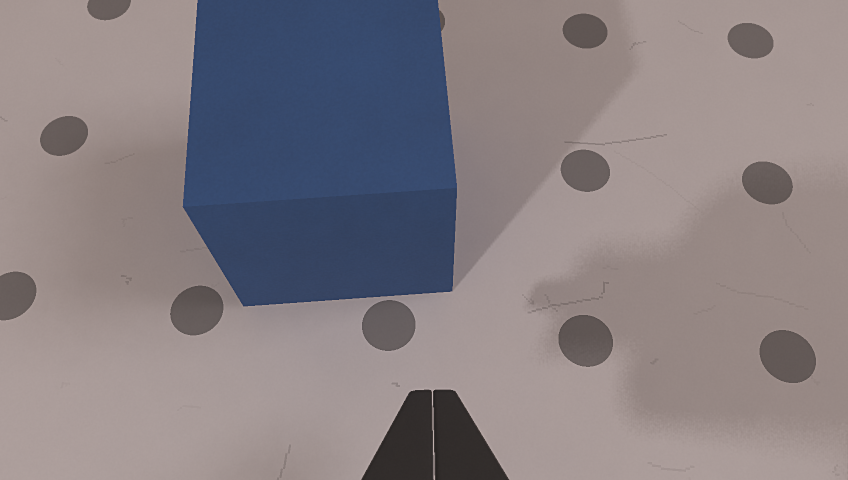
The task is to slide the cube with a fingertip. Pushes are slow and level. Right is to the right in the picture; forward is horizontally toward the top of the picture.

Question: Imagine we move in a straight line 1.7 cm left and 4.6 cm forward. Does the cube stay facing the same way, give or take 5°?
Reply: Yes.
